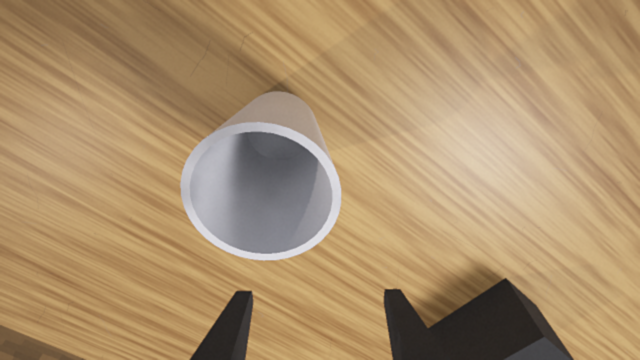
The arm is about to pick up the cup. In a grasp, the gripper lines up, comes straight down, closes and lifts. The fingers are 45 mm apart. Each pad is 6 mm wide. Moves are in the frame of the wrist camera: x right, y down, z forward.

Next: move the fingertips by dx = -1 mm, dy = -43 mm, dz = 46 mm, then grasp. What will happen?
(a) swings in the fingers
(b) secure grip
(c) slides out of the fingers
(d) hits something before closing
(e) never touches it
b

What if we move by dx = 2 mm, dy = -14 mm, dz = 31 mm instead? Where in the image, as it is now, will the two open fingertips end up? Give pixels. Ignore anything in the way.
[272, 240] and [376, 239]
